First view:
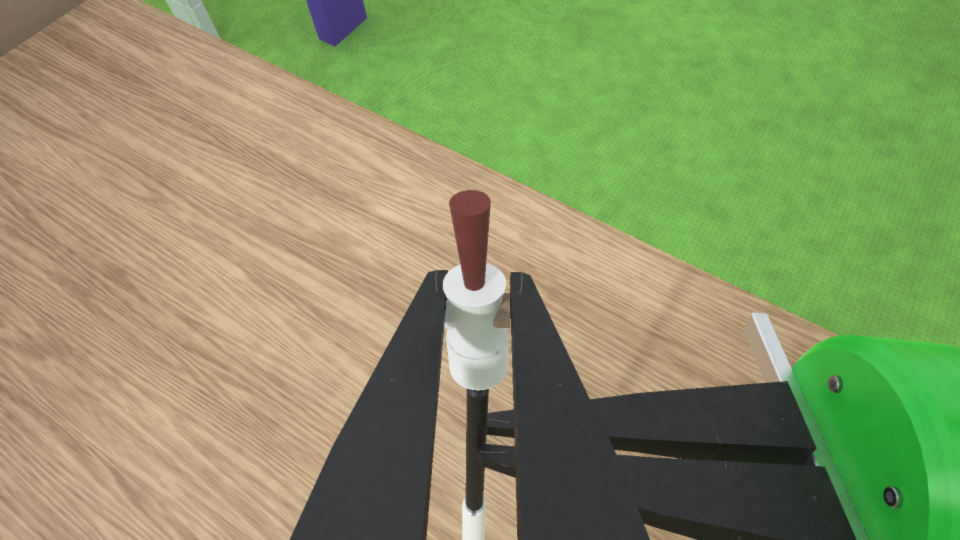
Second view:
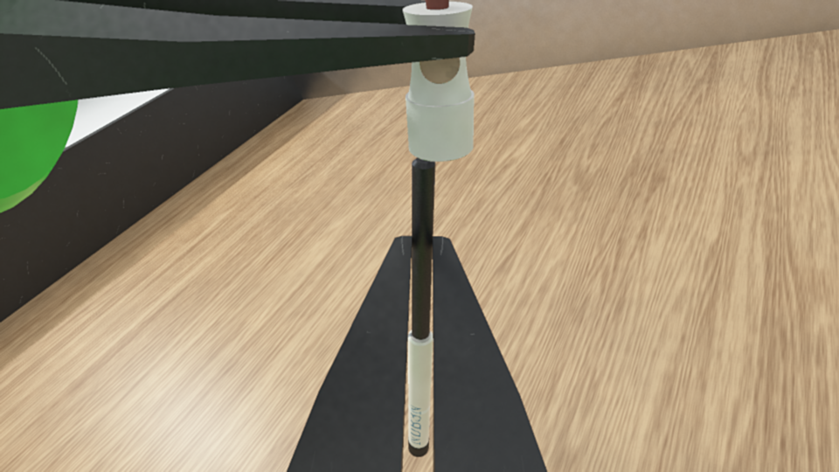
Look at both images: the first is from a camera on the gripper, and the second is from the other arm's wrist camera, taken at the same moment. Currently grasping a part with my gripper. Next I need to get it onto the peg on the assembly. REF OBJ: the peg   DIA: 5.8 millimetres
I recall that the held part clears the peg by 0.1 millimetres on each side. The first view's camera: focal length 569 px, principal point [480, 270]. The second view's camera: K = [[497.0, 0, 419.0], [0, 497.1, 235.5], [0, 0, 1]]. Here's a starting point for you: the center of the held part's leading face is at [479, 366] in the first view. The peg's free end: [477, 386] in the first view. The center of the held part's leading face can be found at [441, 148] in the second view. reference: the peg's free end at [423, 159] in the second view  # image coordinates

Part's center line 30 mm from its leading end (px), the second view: [437, 10]
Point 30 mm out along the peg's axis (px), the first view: [480, 302]
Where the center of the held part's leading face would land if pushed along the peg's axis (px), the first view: [478, 373]
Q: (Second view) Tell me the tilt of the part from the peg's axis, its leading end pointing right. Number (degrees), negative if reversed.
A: 3
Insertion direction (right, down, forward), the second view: [-0.01, 0.80, 0.60]
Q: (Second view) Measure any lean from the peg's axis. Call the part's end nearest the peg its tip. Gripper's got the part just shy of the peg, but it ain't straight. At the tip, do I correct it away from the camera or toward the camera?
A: Away
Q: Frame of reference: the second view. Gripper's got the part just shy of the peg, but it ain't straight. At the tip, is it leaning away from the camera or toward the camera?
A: Toward
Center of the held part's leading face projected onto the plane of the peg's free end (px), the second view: [440, 159]
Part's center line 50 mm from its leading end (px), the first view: [470, 214]
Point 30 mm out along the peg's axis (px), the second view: [426, 28]
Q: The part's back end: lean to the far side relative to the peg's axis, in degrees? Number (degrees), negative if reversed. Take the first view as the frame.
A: -3
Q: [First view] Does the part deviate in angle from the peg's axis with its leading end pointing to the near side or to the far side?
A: Far side
